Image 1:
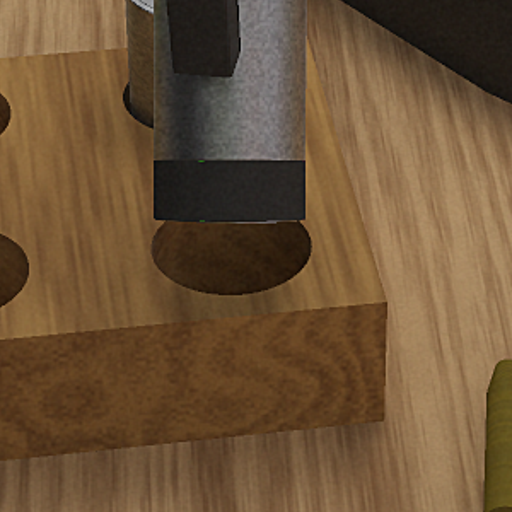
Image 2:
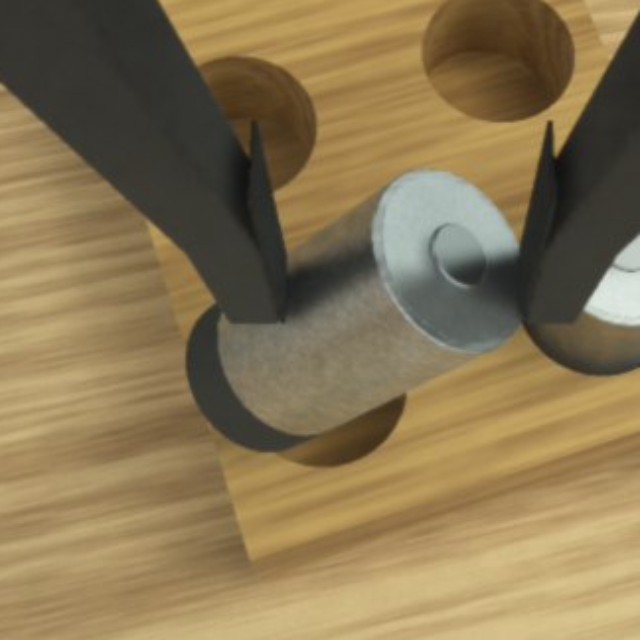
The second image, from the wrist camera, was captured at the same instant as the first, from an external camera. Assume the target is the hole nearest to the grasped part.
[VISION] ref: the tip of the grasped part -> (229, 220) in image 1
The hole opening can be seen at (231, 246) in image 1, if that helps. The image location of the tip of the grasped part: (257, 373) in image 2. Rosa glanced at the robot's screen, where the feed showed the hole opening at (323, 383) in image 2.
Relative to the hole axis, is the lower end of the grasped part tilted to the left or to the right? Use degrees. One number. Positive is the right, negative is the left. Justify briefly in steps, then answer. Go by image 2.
Lower end at (257, 373)
50 mm back along its center line: (454, 258)
If it were straight, that would be at (234, 265)
The difference has a component of 220.4 px to the right
At about 7.92 px/mm, that's 220.4 / 7.92 = 27.8 mm
Its top leans asin(27.8 / 50) = 34° that way, so its lower end points to the left
Final answer: -34
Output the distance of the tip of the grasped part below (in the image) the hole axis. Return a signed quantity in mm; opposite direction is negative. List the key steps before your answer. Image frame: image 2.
Lower end at (257, 373), hole at (323, 383)
Gap along the axis ≈ 13.1 mm
Pushed straight in, it lands at (261, 394)
Its miss has a component of 11.3 px toward the bottom of the picture
Scale that way ≈ 5.75 px/mm
Offset = 11.3 / 5.75 = 2.0 mm
Final answer: 2.0
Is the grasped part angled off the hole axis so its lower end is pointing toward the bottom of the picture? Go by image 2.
yes
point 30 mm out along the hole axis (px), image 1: (228, 104)
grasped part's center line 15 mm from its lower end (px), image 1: (229, 133)
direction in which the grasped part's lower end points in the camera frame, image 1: [0.00, 1.00, 0.05]
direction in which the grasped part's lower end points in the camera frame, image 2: [-0.60, 0.34, 0.73]
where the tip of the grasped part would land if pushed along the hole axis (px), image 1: (231, 281)
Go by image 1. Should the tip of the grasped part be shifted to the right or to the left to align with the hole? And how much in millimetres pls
0.2 mm right
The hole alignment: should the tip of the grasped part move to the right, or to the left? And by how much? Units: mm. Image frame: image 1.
0.2 mm right
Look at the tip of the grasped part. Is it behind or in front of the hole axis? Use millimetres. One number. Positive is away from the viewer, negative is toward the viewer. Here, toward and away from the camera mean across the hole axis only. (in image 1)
-10.5
